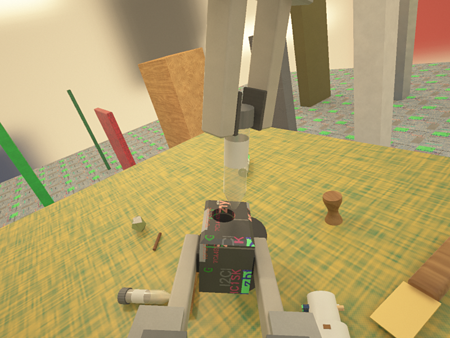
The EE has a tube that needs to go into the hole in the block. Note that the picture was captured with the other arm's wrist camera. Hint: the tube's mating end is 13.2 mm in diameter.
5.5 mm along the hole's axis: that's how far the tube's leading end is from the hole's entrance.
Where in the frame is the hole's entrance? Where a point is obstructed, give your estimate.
[223, 214]

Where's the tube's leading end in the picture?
[234, 207]

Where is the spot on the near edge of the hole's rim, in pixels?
[222, 222]

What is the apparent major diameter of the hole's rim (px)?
24 px

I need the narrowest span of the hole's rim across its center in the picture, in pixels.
14 px

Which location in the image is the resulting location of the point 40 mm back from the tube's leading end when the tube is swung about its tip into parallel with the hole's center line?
[239, 146]

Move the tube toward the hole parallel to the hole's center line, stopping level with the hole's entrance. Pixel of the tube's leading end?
[233, 215]

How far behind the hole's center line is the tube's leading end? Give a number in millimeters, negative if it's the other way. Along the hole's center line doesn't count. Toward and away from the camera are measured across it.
0.6

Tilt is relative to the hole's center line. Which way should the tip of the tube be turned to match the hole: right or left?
Left

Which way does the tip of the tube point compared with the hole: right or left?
Right

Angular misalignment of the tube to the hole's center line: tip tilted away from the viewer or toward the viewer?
Away

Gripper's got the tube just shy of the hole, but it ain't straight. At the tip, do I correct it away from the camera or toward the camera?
Toward

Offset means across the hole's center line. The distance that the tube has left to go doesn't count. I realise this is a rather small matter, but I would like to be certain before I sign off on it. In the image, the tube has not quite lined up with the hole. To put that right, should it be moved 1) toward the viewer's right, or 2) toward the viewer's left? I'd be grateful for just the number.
2
